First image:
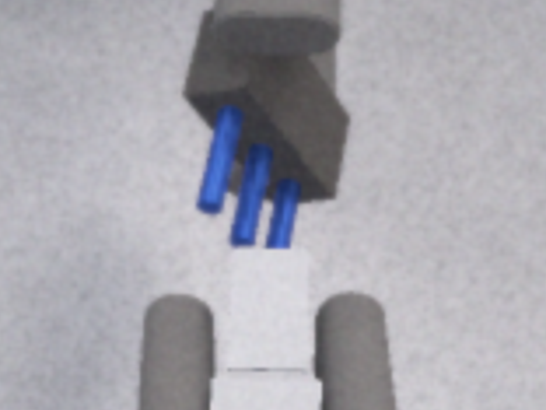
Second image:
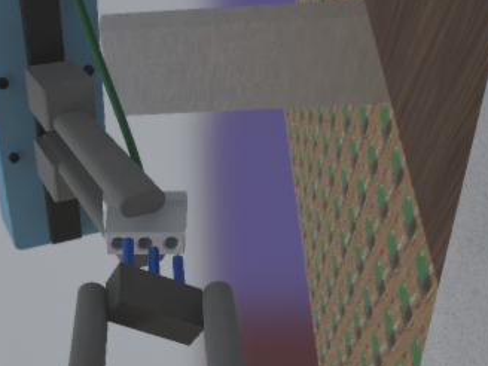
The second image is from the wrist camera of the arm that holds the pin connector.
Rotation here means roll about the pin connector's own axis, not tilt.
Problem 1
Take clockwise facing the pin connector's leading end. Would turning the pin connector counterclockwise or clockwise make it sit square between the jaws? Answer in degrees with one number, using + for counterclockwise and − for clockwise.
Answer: -27

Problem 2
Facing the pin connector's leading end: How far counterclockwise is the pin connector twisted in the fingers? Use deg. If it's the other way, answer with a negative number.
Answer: 27

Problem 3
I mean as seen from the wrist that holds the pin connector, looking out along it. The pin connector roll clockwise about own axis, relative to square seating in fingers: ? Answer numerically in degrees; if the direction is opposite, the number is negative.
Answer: 27

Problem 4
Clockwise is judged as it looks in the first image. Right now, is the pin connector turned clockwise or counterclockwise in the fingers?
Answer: counterclockwise
